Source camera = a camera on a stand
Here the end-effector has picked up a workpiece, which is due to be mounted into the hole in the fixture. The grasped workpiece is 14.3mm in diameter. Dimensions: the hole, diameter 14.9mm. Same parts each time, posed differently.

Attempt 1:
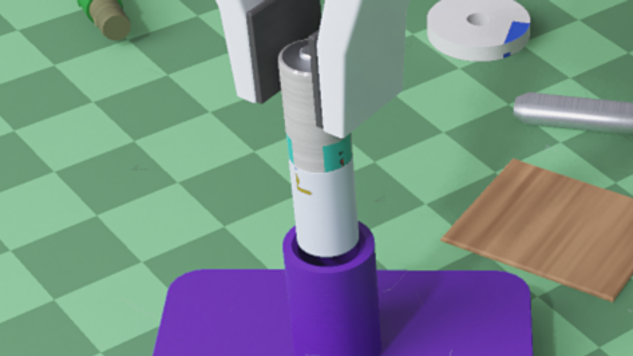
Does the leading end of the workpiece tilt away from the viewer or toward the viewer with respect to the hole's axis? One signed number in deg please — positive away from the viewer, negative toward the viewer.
0
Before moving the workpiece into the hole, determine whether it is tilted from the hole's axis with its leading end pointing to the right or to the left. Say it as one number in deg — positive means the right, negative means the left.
0
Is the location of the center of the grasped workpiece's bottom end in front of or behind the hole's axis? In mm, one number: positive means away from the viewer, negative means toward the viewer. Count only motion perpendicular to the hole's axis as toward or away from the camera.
0.0
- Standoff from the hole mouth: 1.5 mm

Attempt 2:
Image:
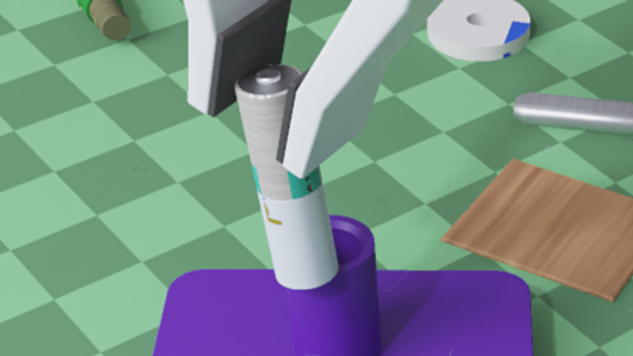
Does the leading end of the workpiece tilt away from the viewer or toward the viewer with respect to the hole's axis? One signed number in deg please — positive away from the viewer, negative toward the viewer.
-5
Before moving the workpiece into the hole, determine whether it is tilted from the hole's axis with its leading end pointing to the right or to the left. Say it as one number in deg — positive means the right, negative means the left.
+4
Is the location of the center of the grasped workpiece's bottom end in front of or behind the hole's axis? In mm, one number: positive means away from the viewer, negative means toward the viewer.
-10.9
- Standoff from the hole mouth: 0.9 mm

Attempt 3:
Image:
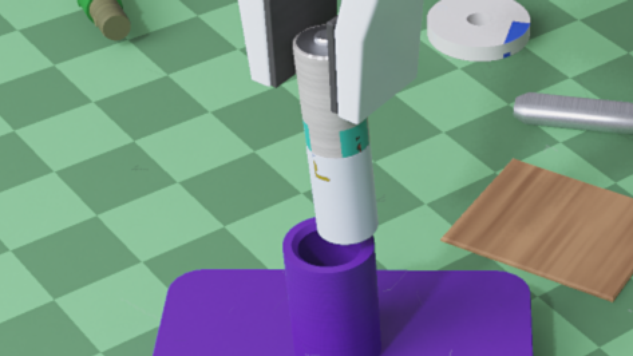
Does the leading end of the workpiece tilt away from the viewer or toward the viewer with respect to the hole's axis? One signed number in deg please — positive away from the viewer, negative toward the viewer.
-2
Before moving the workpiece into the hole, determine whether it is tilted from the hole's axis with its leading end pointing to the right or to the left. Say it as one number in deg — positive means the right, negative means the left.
+2
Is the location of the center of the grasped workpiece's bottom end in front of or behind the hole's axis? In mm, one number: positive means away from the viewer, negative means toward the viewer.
+1.2
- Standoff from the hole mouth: 3.6 mm
